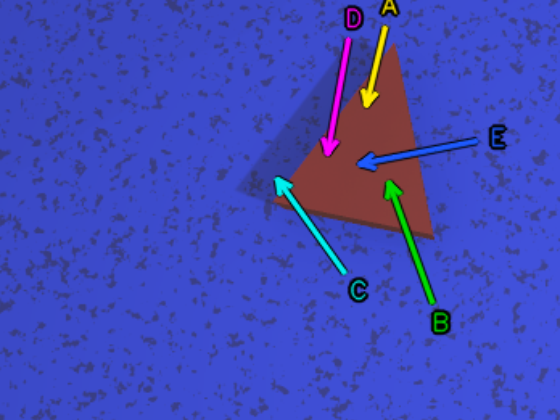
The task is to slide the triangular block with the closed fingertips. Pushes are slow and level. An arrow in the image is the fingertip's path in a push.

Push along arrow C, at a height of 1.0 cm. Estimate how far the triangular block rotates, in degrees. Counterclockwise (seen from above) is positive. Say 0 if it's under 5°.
-33
